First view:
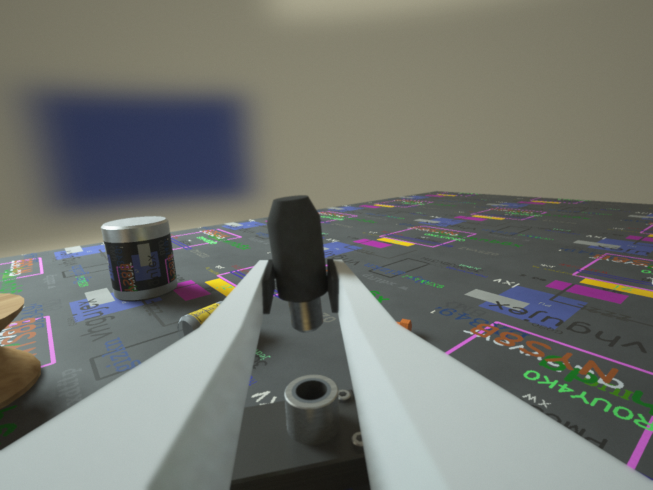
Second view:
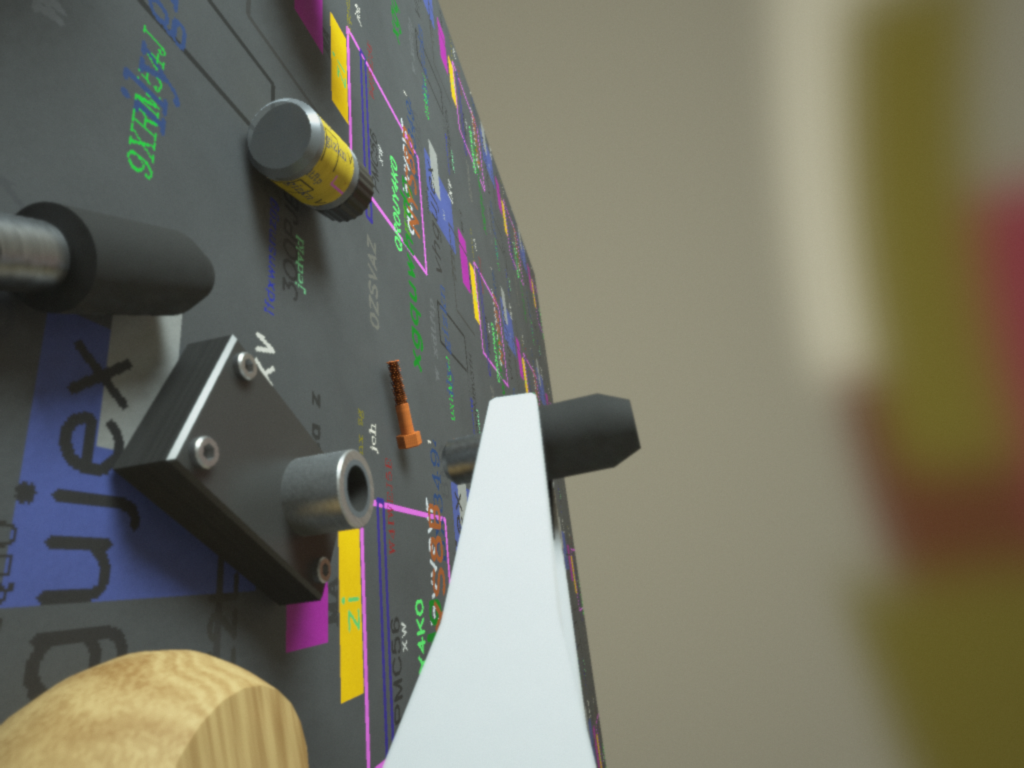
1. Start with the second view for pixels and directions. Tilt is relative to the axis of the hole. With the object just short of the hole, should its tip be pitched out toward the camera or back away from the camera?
Out toward the camera
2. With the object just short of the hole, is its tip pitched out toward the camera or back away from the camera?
Back away from the camera
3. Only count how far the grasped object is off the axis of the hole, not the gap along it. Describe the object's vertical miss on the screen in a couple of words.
Too far up
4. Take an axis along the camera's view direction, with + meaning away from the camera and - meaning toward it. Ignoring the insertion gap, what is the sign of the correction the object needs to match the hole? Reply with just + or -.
-
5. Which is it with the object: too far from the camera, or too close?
Too far from the camera, 2.8 mm.
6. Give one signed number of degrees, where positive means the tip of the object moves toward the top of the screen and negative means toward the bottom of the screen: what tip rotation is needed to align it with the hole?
3
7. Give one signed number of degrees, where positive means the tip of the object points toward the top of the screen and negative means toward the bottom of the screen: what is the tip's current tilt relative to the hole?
-3
